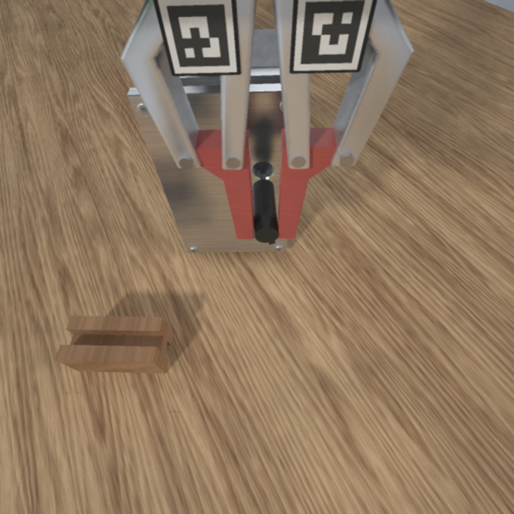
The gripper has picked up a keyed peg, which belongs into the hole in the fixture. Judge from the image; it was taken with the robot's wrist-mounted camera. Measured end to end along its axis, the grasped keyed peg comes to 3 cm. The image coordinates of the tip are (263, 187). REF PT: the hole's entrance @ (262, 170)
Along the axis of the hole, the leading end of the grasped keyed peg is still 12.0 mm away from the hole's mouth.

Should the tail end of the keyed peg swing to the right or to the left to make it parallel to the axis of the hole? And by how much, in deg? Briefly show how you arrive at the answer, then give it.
Tip at (263, 187)
20 mm back along its center line: (265, 218)
If it were straight, that would be at (263, 219)
The difference has a component of 1.7 px to the right
At about 2.22 px/mm, that's 1.7 / 2.22 = 0.8 mm
Its tail end leans asin(0.8 / 20) = 2° that way, so its tip points to the left
Answer: left, 2°
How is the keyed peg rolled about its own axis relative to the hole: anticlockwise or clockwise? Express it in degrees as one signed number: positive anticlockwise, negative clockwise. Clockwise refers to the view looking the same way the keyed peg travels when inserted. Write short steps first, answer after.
Across its tip, its midline runs from (253, 191) to (273, 184)
Matched to the hole, that would run from (252, 188) to (274, 187)
So it's rolled about 22° anticlockwise
Answer: +22
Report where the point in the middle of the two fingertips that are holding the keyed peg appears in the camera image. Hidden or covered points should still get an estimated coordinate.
(266, 230)
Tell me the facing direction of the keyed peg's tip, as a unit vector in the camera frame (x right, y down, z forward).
[-0.04, -0.83, 0.56]
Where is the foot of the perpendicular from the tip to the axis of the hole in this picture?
(263, 187)
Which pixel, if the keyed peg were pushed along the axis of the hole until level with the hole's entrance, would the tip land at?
(262, 170)
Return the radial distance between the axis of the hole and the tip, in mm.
0.1 mm
